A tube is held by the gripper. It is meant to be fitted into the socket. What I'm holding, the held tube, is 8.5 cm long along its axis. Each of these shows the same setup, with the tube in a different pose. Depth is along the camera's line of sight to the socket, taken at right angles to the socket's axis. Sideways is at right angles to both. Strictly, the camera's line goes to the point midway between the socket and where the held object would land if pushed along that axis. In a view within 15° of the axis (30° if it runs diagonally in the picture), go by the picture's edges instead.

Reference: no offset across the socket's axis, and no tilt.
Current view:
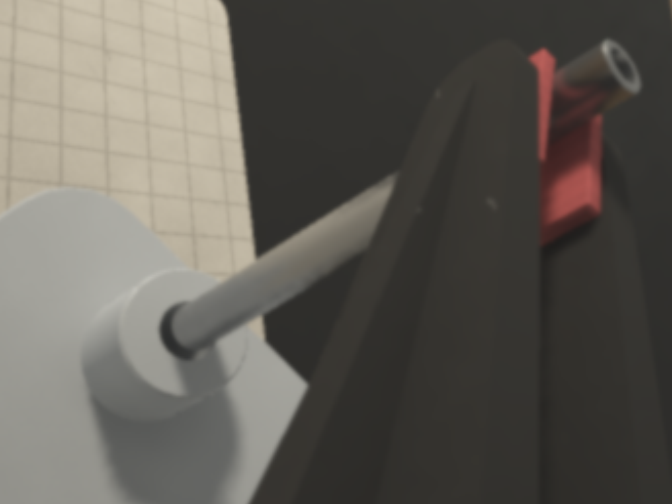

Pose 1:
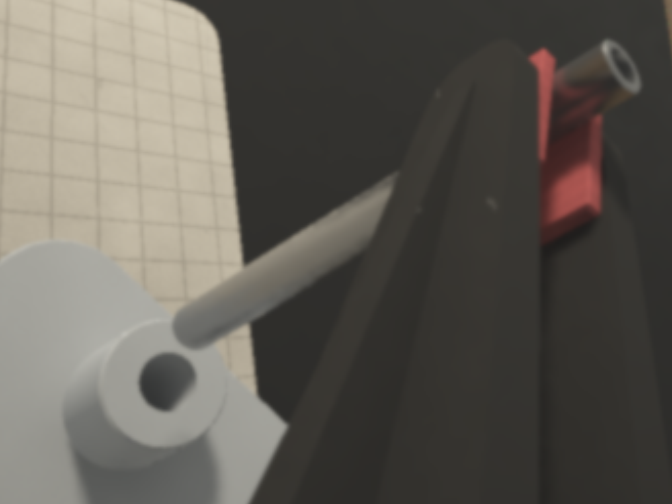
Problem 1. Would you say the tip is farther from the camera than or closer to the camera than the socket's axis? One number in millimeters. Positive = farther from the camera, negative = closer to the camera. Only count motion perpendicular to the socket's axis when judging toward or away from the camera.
-0.5
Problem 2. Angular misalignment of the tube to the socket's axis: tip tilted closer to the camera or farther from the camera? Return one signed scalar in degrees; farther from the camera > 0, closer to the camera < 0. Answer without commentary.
0
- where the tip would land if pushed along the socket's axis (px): (149, 354)

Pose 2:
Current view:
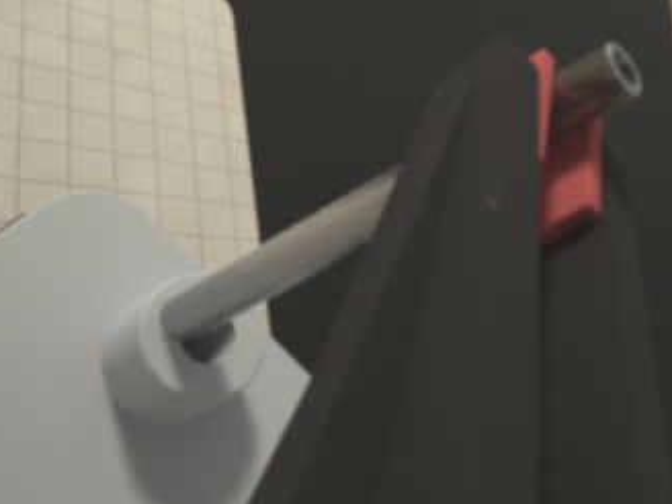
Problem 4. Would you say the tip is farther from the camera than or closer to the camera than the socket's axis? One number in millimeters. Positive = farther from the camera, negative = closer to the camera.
-2.3
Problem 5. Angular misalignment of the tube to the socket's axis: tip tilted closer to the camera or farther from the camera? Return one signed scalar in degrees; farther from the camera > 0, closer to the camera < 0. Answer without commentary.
-1
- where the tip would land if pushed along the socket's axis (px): (182, 318)

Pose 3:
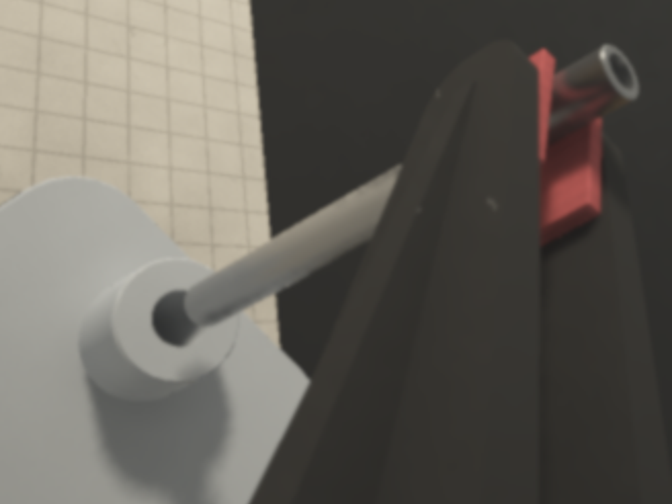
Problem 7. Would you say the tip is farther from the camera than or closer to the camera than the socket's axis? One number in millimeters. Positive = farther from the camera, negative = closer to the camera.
-0.2
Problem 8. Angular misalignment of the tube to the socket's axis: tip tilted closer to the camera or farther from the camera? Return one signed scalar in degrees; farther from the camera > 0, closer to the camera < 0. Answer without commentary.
0
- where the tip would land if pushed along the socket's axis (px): (180, 318)

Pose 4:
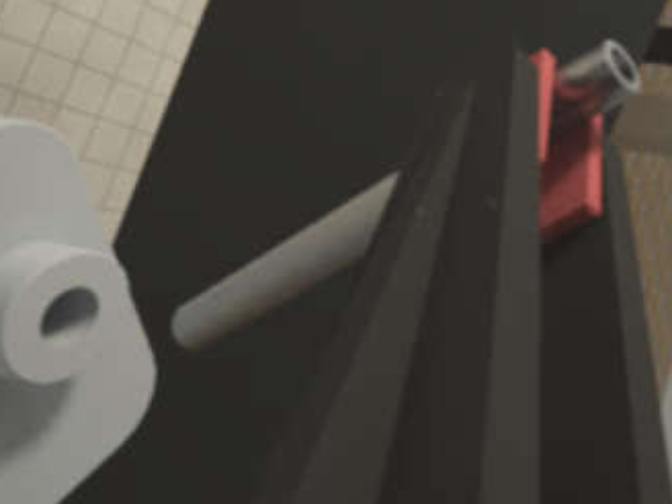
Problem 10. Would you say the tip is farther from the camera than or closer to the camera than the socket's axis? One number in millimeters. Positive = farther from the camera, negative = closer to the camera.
2.0
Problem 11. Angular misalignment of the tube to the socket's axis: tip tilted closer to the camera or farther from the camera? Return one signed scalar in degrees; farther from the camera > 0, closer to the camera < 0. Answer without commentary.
22
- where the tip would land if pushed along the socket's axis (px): (89, 301)

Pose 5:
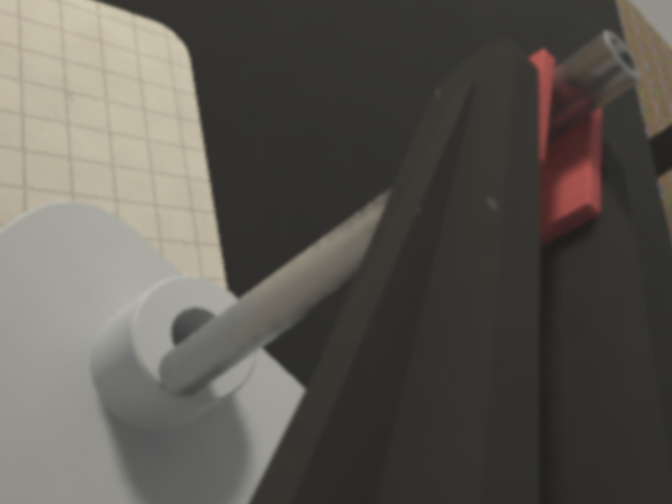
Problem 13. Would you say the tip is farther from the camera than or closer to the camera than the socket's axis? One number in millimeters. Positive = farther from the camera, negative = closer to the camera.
-6.0
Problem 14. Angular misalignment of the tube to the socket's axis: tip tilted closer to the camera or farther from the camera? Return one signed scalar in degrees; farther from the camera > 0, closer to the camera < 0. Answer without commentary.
0
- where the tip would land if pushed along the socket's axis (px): (182, 372)

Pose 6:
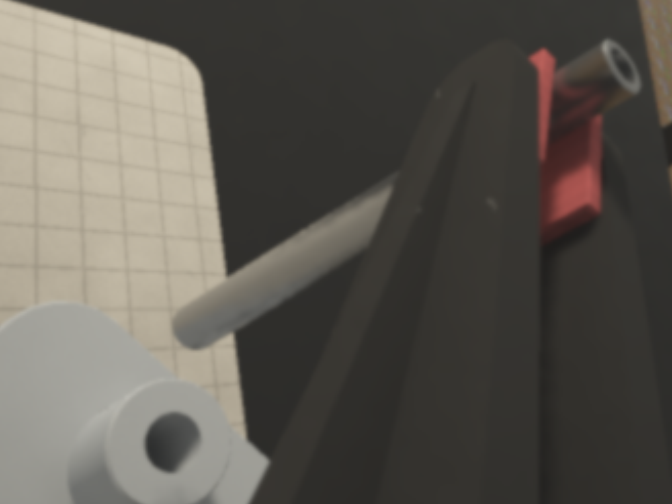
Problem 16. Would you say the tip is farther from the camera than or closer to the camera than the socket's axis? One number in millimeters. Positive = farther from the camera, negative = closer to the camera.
-0.2
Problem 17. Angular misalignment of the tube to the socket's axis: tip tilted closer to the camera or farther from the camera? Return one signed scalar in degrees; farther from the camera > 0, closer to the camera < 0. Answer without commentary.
2
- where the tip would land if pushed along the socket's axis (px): (130, 368)

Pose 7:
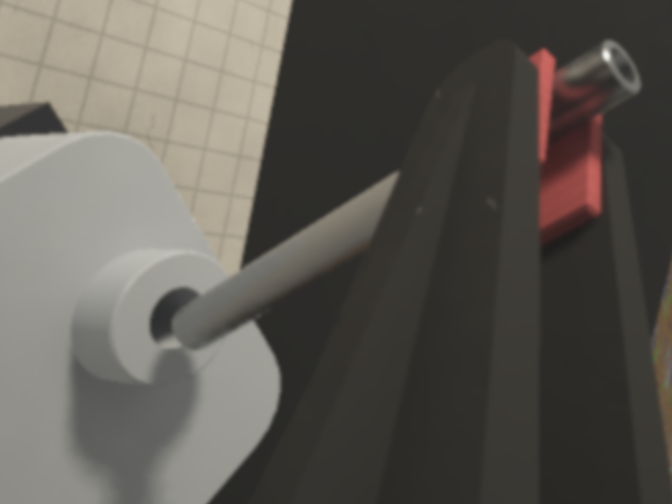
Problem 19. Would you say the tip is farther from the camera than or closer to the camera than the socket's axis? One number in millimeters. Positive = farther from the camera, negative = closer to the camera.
-0.8
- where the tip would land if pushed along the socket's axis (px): (171, 324)
